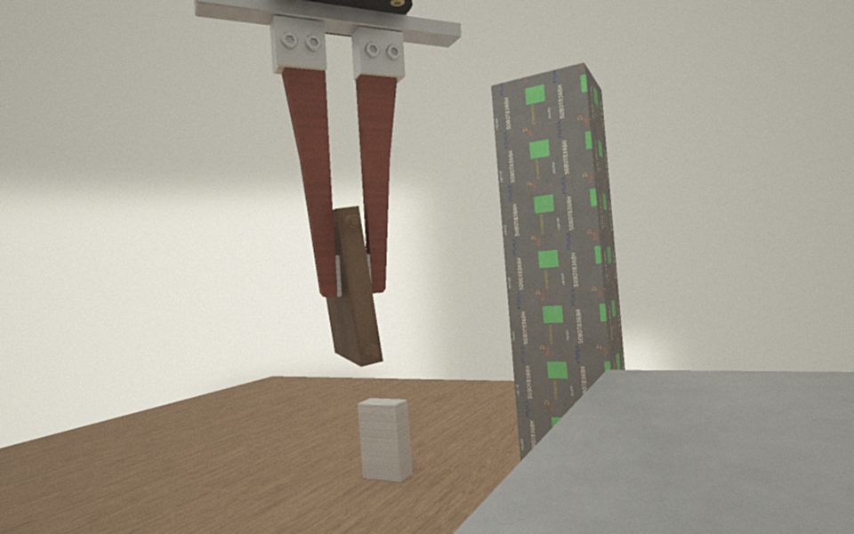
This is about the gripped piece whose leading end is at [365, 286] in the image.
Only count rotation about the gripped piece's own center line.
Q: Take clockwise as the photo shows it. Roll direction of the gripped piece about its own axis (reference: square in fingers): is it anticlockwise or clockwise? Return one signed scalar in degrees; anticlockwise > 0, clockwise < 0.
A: 6.0
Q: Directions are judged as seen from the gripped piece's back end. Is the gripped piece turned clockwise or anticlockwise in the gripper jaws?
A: clockwise
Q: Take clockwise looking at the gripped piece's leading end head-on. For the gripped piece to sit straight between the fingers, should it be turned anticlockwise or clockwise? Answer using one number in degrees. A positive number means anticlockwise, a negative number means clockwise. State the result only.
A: -6.0
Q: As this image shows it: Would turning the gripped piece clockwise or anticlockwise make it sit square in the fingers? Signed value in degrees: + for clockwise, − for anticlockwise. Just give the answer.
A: 6.0
